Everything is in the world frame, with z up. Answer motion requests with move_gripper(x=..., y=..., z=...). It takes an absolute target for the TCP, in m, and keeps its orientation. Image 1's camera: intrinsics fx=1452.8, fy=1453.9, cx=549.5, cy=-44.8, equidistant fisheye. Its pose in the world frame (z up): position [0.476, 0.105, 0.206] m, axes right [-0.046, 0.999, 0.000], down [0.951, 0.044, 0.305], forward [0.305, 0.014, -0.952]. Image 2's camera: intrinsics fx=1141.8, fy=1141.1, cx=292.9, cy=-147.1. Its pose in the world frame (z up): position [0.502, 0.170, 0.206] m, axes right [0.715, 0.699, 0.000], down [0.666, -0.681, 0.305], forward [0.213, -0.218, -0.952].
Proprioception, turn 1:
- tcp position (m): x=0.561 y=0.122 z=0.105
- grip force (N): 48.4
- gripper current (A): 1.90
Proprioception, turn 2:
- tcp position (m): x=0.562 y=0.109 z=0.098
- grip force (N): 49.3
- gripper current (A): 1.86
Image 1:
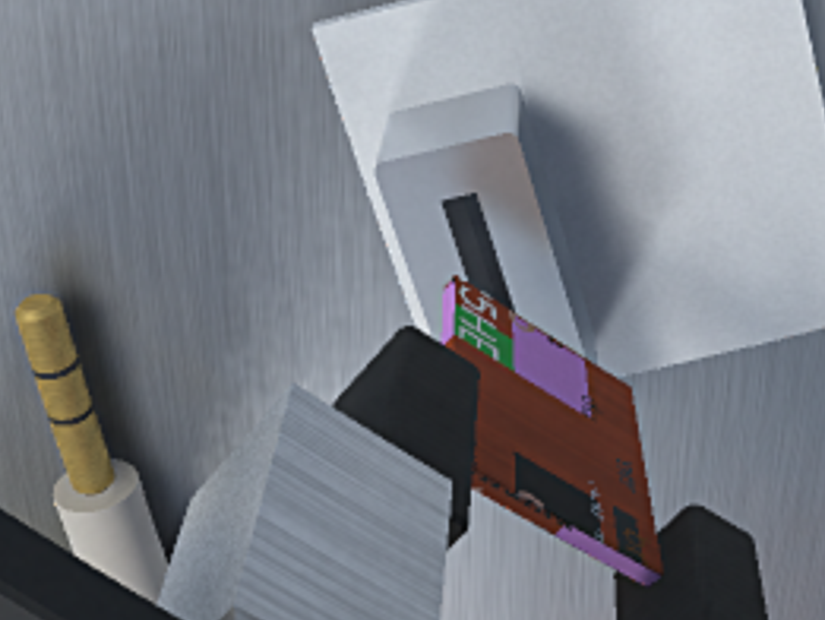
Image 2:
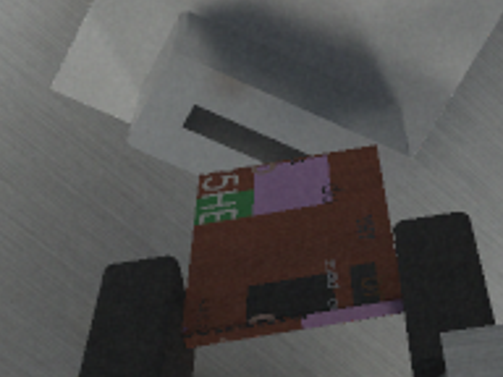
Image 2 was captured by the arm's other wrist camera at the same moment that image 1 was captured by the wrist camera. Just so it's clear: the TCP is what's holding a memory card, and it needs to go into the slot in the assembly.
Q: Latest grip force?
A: 49.3 N
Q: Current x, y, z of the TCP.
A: x=0.562 y=0.109 z=0.098
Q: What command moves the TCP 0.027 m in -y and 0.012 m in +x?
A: move_gripper(x=0.574, y=0.082, z=0.098)
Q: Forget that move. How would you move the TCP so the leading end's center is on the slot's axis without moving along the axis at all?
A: move_gripper(x=0.563, y=0.103, z=0.098)
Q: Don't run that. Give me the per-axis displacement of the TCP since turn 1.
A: x=0.001 y=-0.013 z=-0.007
